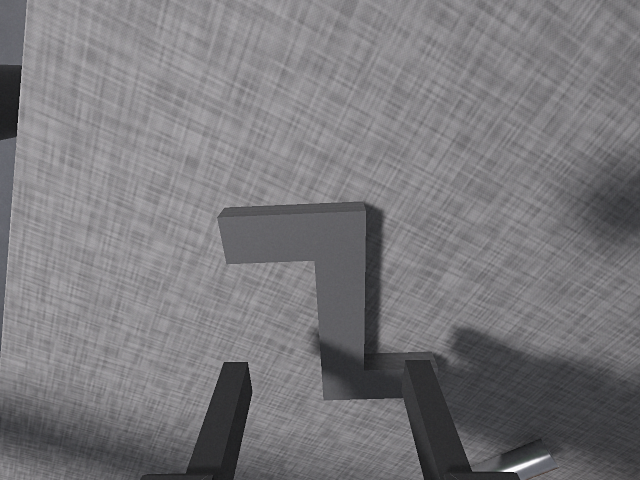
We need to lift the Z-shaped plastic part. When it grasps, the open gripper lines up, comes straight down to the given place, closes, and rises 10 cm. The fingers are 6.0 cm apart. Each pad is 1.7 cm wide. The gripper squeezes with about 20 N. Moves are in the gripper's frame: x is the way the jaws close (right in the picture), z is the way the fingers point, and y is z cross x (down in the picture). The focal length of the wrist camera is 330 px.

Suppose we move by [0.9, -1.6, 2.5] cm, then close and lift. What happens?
The fingers miss it, and close on air.

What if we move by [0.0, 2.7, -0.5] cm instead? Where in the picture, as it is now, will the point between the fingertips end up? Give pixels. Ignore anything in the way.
[327, 431]

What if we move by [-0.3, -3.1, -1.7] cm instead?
[317, 348]

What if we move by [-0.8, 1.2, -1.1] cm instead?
[305, 422]

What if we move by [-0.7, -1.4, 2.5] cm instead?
[310, 308]

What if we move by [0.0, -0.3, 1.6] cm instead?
[325, 341]

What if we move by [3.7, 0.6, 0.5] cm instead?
[417, 375]

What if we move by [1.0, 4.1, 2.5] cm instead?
[345, 394]
